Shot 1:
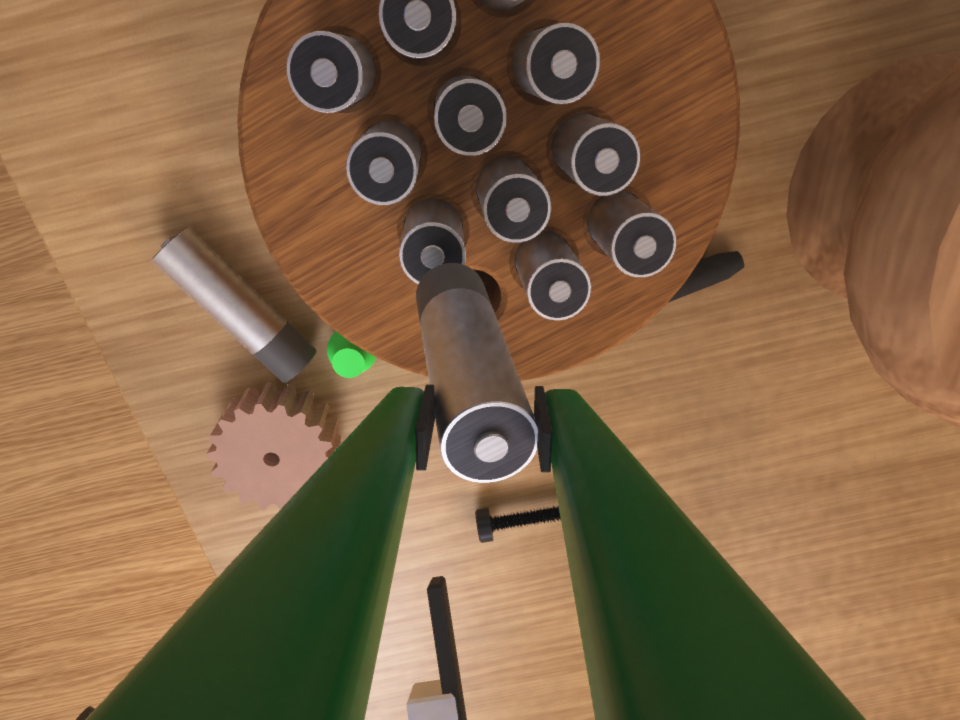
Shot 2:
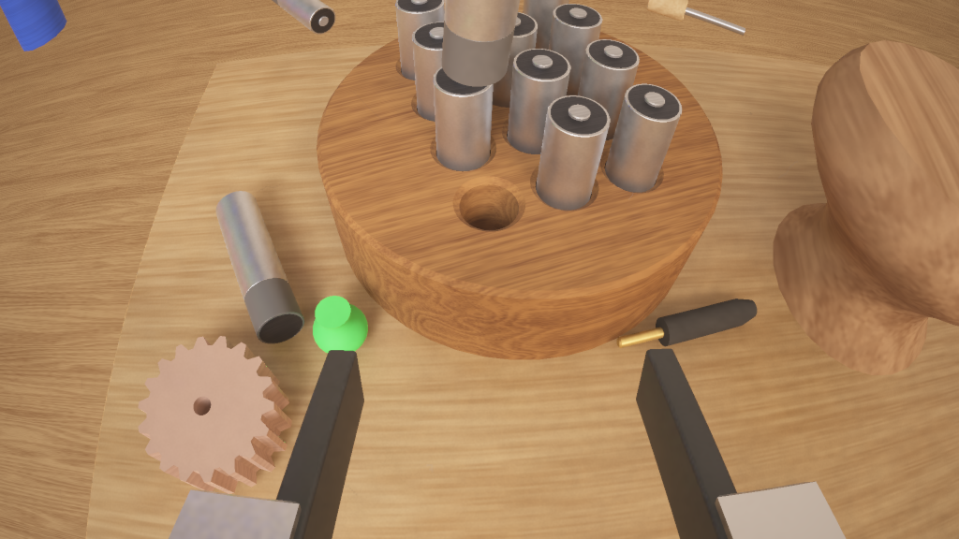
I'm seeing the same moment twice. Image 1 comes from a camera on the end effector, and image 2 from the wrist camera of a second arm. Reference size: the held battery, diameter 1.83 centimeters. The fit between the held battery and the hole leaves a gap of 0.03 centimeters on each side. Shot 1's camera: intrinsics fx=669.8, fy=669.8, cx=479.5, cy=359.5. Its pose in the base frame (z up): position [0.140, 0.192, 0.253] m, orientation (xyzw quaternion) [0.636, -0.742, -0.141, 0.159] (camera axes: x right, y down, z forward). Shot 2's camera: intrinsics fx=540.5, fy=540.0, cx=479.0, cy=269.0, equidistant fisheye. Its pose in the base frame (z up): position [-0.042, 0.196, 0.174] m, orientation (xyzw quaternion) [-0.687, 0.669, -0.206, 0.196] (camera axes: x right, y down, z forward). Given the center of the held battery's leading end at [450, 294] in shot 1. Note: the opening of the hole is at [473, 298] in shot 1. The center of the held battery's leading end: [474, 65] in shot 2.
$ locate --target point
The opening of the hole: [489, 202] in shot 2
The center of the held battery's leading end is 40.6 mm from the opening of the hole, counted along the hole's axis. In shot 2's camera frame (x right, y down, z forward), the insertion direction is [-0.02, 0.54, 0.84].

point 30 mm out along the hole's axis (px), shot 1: [478, 333]
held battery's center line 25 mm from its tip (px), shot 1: [462, 339]
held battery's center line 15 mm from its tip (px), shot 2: [479, 23]
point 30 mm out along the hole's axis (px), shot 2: [493, 131]
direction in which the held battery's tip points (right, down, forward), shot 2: [-0.10, 0.44, 0.89]
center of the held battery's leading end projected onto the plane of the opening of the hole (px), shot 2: [472, 164]
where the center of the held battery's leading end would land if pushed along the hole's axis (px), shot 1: [448, 253]

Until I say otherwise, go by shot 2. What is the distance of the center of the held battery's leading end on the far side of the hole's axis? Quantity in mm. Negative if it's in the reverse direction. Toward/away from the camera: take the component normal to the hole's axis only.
16.3

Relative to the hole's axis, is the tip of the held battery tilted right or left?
left

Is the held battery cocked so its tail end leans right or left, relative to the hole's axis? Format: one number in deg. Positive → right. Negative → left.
5

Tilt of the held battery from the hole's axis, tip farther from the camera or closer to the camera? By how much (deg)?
7° farther

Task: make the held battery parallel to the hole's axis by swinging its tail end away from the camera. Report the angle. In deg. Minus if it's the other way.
7

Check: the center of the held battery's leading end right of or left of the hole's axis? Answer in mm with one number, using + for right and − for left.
-5.7

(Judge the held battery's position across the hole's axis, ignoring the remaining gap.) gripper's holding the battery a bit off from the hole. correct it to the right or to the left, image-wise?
to the right

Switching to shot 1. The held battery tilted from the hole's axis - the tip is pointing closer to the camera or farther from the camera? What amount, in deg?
6° closer

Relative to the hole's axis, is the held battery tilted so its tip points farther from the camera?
no

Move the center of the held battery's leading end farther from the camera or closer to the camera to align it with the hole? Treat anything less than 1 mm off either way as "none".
farther
